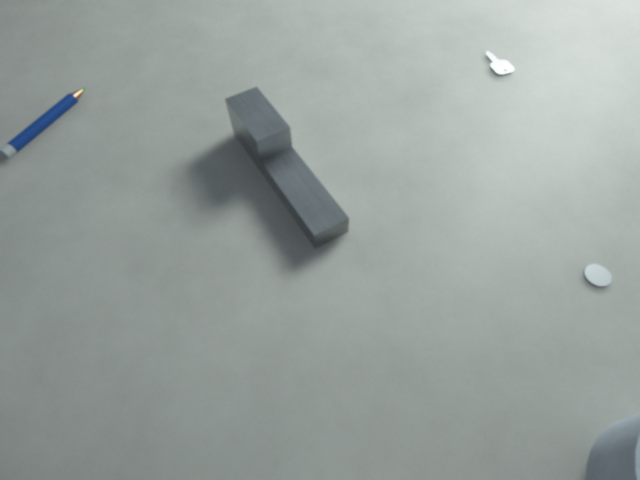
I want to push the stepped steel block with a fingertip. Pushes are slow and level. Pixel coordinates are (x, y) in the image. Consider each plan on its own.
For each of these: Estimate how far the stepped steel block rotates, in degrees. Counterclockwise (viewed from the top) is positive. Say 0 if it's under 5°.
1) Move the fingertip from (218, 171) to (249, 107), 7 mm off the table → -14
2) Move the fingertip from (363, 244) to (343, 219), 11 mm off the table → 0
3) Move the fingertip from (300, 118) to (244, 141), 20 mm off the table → 25
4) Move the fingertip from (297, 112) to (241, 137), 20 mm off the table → 25
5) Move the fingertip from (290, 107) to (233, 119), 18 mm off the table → 21
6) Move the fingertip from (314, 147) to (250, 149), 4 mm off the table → 21
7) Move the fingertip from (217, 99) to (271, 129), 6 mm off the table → -7
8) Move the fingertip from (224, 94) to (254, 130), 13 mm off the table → 0
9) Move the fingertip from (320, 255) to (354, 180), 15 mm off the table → 24
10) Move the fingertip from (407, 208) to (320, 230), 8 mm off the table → -13
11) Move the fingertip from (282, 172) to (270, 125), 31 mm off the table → 0
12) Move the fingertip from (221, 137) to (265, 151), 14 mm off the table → -9
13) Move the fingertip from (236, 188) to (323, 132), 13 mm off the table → 42
